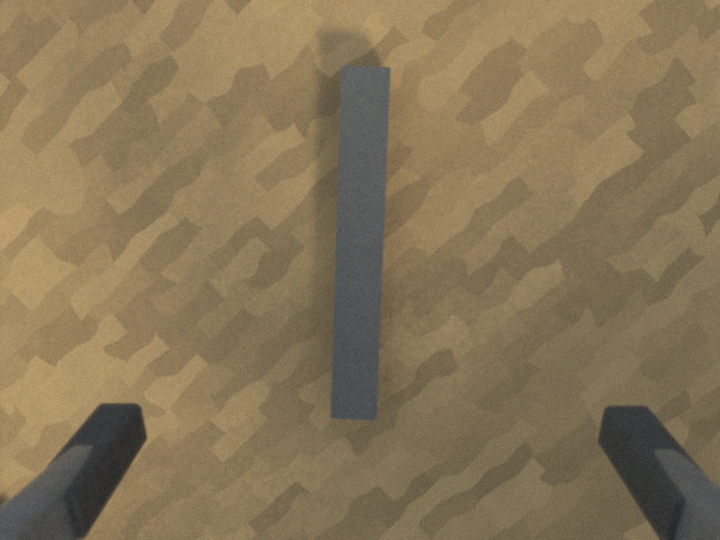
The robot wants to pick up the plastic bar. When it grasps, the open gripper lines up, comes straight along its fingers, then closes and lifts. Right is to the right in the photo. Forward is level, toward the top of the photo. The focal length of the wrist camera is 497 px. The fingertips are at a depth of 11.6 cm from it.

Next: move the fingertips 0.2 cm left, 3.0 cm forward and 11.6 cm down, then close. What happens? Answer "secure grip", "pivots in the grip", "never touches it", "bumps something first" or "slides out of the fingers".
never touches it

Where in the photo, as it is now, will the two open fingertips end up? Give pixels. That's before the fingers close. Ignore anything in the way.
(251, 259) and (482, 258)
